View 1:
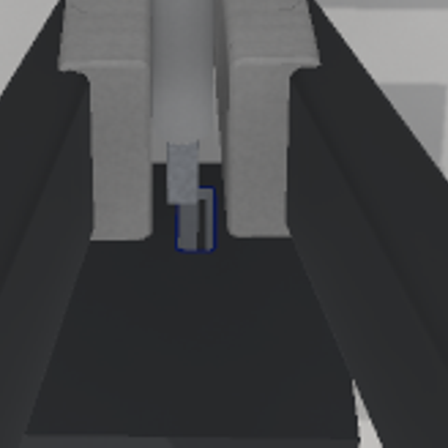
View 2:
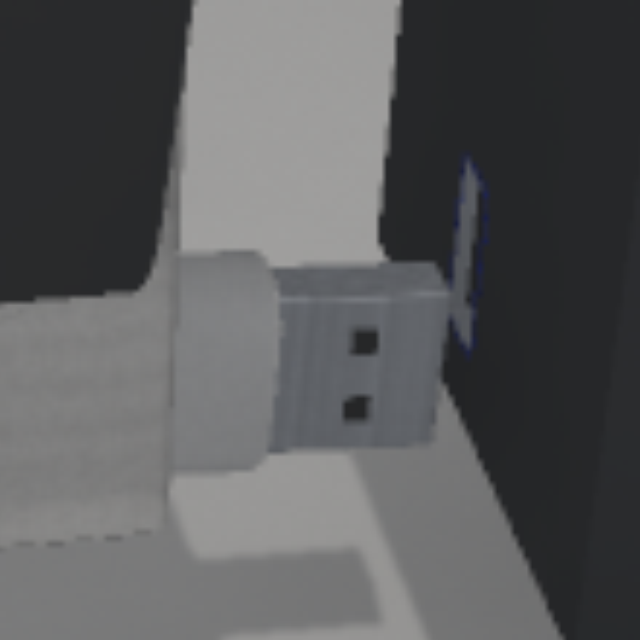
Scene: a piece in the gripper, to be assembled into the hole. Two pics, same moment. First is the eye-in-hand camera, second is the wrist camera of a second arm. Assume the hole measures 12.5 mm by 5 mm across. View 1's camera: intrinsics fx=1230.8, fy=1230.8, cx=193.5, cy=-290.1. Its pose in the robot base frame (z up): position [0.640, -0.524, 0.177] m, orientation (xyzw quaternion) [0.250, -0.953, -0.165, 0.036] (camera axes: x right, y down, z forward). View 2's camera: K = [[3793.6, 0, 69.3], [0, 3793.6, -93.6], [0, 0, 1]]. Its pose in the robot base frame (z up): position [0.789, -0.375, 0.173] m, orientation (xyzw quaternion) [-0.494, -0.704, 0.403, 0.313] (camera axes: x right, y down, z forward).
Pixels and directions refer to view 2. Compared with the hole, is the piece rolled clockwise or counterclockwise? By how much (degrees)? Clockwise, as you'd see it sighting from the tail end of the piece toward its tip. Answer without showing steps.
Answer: 3° counterclockwise
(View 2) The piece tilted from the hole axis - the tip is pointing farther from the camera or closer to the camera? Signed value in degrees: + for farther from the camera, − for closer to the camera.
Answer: 1
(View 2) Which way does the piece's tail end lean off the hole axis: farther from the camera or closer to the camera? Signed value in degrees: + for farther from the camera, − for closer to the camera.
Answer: -1
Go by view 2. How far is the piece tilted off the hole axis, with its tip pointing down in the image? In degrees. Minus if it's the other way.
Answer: 2
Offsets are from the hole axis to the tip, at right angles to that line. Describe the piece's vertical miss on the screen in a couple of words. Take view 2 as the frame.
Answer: Too far down
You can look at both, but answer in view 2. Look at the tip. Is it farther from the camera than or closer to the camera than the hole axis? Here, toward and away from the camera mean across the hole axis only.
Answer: Farther
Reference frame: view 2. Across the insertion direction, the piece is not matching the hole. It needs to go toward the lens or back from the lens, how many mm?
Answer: Toward the lens, 2 mm.
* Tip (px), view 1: (182, 175)
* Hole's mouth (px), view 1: (195, 217)
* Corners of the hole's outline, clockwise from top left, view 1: (180, 187), (212, 188), (213, 249), (177, 249)
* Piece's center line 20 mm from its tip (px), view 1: (181, 65)
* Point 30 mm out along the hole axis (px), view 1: (196, 42)
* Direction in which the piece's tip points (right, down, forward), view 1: [0.00, 0.93, 0.37]
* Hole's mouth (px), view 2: (467, 255)
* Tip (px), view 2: (434, 353)
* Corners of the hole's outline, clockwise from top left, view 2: (466, 156), (487, 197), (469, 353), (449, 311)
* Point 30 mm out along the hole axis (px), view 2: (26, 287)
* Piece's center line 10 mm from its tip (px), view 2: (289, 359)
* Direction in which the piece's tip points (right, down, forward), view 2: [0.98, -0.02, 0.20]
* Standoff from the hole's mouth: 2 mm
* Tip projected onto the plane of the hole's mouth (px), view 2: (467, 350)
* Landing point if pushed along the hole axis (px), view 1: (182, 187)
